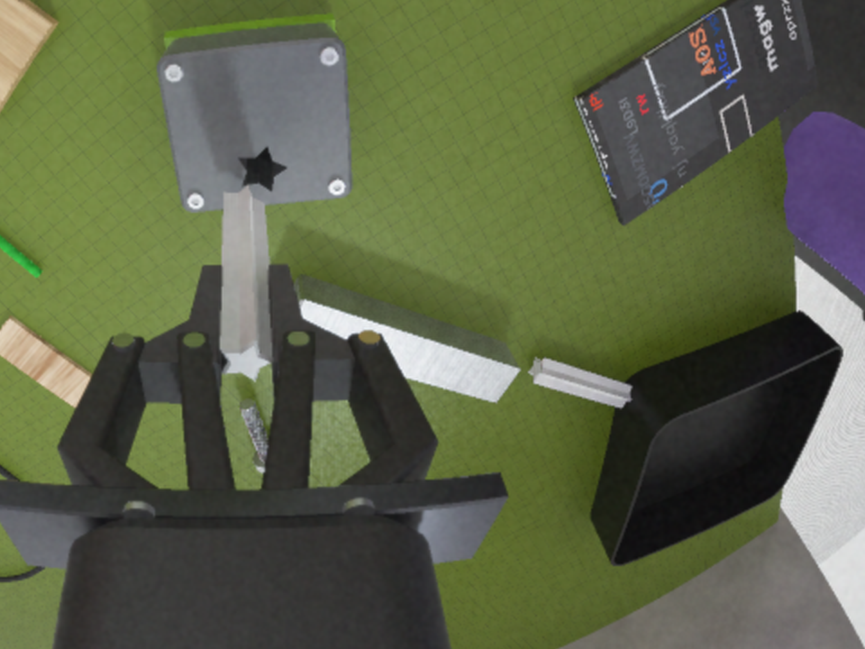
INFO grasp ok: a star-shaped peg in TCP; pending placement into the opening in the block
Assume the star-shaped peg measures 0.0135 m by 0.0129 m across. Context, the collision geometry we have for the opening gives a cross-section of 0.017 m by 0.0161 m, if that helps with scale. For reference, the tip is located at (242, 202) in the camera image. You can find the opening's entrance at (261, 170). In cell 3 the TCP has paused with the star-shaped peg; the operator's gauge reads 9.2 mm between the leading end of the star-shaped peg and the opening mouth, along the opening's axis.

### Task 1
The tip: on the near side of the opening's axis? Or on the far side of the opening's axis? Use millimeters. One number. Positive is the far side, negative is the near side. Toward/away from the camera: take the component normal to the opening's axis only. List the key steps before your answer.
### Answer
Tip at (242, 202), opening at (261, 170)
Gap along the axis ≈ 9.2 mm
Pushed straight in, it lands at (242, 189)
Its miss has a component of 19.4 px to the far side
Scale that way ≈ 2.73 px/mm
Offset = 19.4 / 2.73 = 7.1 mm
So: 7.1
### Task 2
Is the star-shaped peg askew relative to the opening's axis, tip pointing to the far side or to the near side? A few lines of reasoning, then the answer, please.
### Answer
If it were straight, the star-shaped peg would be seen about 27° from end-on
It's seen about 30° from end-on
Its tail end leans 30 - 27 = 3° to the far side, so its tip points to the near side
So: Near side
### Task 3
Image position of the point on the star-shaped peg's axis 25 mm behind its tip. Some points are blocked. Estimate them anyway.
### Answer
(243, 246)
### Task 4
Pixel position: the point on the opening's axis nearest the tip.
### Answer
(262, 181)
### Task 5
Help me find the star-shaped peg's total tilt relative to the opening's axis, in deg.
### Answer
3
